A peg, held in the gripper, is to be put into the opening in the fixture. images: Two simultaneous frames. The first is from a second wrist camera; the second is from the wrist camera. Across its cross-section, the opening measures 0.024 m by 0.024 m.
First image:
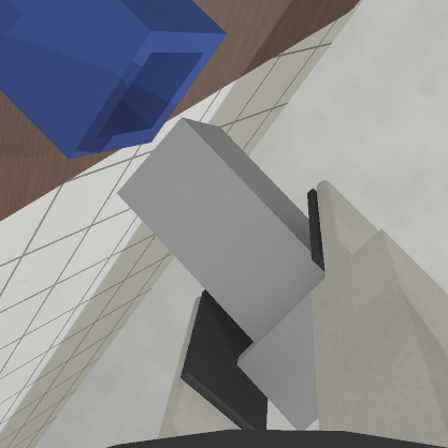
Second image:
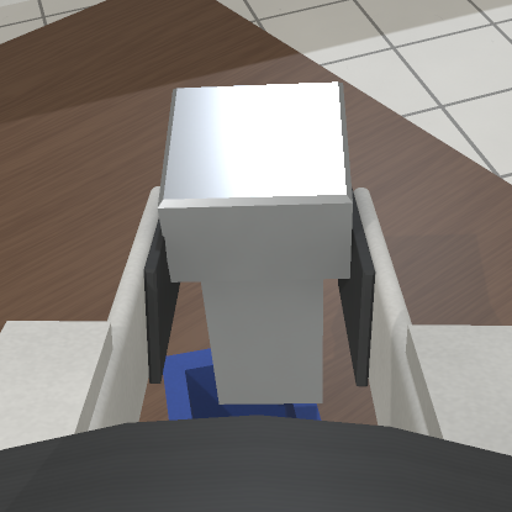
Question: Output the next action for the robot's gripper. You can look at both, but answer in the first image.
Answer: Tilt the peg's tail end 3 degrees away from the camera, pivoting on its tip. Roll it 11 degrees counterclockwise, as seen from its tail end. Move the peg 7.5 mm up in the image and 3.0 mm towards the camera. Then slide it straight in.
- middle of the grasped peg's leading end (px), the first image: (170, 158)
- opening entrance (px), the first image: (151, 94)
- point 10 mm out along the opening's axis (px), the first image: (181, 123)
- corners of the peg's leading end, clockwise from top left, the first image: (181, 117), (220, 127), (160, 194), (116, 193)
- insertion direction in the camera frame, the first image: [-0.70, -0.70, 0.10]
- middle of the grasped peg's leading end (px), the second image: (270, 361)
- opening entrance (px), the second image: (240, 400)
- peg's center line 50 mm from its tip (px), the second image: (260, 204)
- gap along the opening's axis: 12.8 mm
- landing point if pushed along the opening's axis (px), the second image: (274, 395)
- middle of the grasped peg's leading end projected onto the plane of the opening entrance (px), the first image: (132, 121)

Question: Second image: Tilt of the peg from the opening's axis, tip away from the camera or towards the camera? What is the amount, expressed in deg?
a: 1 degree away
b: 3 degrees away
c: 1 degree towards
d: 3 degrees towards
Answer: b

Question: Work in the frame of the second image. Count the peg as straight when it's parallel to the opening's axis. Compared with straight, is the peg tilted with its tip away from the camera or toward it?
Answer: It's tilted with its tip away from the camera.
